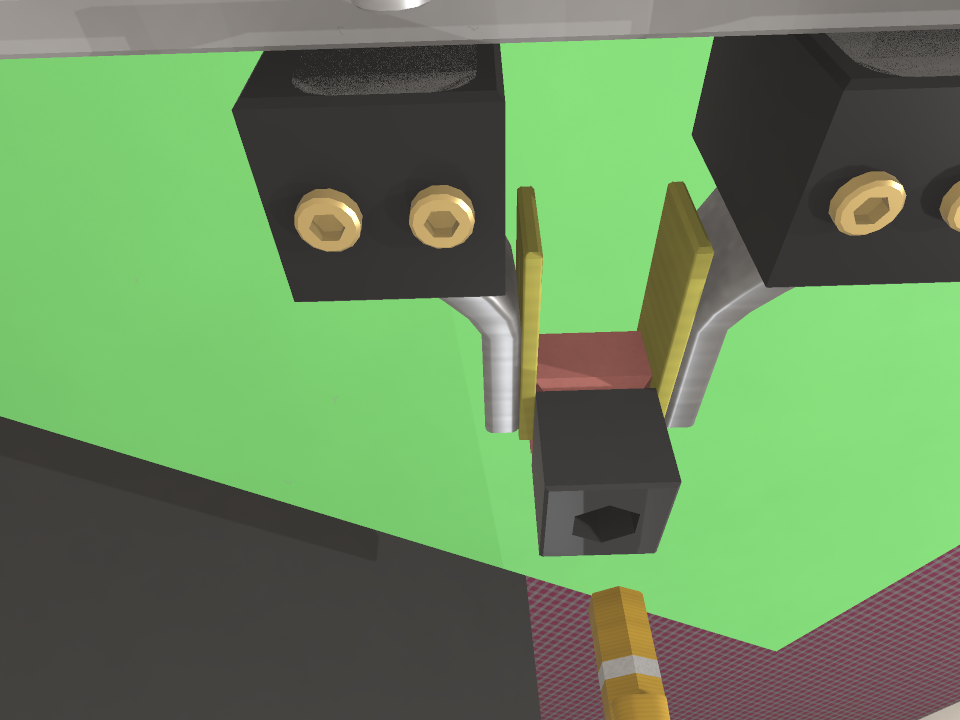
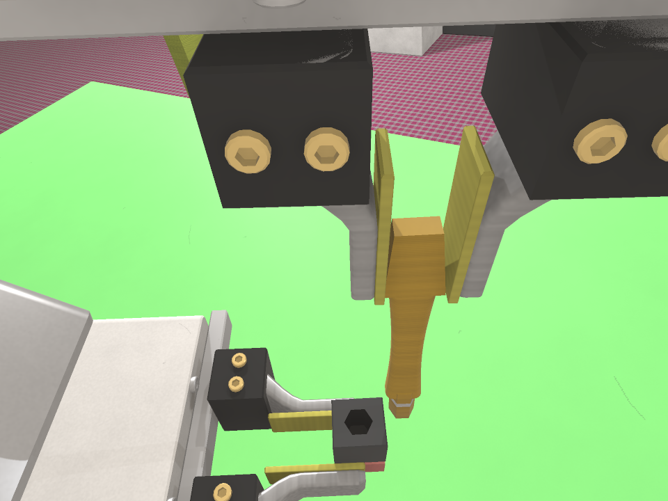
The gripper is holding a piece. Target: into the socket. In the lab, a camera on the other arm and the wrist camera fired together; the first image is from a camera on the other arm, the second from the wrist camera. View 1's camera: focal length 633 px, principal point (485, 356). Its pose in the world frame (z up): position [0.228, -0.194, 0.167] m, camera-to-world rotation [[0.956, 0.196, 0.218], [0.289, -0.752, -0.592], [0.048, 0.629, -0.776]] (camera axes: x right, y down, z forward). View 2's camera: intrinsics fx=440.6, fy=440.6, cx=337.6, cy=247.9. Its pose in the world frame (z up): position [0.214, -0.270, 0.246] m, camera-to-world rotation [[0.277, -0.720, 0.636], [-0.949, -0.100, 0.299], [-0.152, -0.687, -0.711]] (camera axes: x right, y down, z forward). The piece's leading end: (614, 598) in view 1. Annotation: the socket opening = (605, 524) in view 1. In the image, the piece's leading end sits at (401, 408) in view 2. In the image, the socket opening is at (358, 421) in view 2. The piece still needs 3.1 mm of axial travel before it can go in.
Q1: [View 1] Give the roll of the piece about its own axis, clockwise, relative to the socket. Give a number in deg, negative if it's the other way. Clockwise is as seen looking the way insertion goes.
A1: 2
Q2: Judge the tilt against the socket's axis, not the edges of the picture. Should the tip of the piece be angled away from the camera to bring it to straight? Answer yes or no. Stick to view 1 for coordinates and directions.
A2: no
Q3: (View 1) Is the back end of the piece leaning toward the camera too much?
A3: Yes
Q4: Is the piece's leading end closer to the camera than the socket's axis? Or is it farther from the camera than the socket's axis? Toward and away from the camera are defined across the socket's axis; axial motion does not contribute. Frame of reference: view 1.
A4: farther
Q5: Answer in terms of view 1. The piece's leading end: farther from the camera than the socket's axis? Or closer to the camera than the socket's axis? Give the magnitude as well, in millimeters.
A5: farther, 11.9 mm
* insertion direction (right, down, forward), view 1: [-0.02, -0.72, 0.69]
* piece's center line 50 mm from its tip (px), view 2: (411, 297)
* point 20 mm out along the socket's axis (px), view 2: (358, 389)
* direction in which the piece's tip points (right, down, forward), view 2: [0.07, 0.68, 0.73]
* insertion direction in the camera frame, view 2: [0.03, 0.68, 0.74]
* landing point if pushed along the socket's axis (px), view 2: (400, 412)
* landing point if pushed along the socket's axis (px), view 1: (610, 573)
